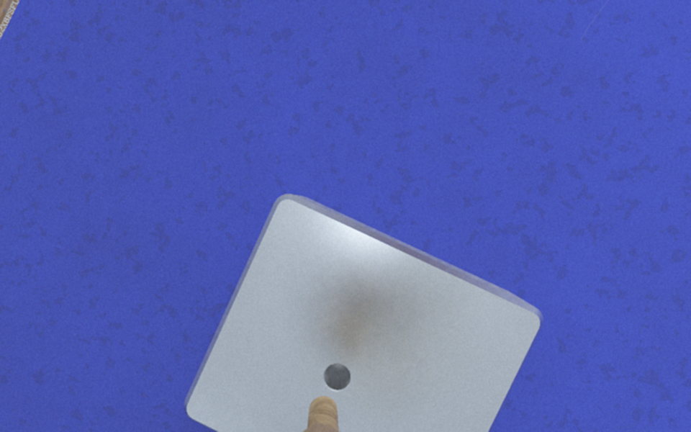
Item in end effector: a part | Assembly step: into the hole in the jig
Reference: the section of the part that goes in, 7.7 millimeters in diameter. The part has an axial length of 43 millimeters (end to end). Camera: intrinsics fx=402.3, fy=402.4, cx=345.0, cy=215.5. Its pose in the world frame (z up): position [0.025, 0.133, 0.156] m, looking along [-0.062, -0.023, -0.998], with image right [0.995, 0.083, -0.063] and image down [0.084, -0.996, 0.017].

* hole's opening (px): [337, 377]
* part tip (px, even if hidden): [323, 409]
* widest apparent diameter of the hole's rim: 27 px
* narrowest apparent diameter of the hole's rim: 26 px
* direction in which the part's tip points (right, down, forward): [-0.05, 0.03, 1.00]
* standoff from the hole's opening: 23.9 mm
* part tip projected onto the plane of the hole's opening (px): [331, 373]

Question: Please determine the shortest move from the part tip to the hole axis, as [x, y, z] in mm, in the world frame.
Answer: [1.9, -1.1, 0.0]

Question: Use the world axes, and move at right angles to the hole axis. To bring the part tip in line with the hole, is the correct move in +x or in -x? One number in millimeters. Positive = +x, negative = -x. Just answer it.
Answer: 1.9

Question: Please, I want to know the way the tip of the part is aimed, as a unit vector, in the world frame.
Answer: [-0.11, -0.06, -0.99]

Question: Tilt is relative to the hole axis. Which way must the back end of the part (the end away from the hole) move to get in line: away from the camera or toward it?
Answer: Away from the camera

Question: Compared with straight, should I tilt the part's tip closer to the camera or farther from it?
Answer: Closer to the camera.

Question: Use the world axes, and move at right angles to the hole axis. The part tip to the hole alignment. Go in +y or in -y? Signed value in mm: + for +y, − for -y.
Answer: -1.1

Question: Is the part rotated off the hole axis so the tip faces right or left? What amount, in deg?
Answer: left, 6°

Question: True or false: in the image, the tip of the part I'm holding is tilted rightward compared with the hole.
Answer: False
